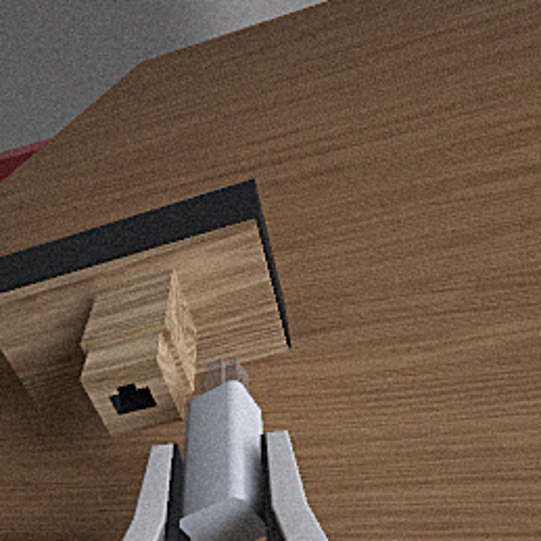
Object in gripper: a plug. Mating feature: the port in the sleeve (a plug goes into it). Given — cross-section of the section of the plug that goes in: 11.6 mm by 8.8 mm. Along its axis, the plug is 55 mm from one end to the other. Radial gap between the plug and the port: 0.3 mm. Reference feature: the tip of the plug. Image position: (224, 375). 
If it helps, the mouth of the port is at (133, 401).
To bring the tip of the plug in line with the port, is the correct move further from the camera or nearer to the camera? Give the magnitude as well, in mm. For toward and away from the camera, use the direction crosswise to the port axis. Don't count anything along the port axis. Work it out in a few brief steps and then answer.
Leading end at (224, 375), port at (133, 401)
Gap along the axis ≈ 0.4 mm
Pushed straight in, it lands at (224, 374)
Its miss has a component of 36.4 px nearer to the camera
Scale that way ≈ 2.9 px/mm
Offset = 36.4 / 2.9 = 12.6 mm
=> 12.6 mm further
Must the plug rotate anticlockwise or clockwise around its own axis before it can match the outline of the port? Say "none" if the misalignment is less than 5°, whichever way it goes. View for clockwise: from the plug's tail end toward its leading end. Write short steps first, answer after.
Across its leading end, its midline runs from (206, 384) to (242, 366)
Matched to the port, that would run from (204, 380) to (244, 370)
So it's rolled about 15° anticlockwise
=> clockwise
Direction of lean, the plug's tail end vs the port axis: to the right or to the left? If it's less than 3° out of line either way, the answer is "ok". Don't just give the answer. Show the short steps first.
Leading end at (224, 375)
50 mm back along its center line: (224, 510)
If it were straight, that would be at (224, 510)
The difference has a component of 0.0 px to the right
At about 4.66 px/mm, that's 0.0 / 4.66 = 0.0 mm
Its tail end leans asin(0.0 / 50) = 0° that way
=> ok
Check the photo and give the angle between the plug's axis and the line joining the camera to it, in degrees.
35
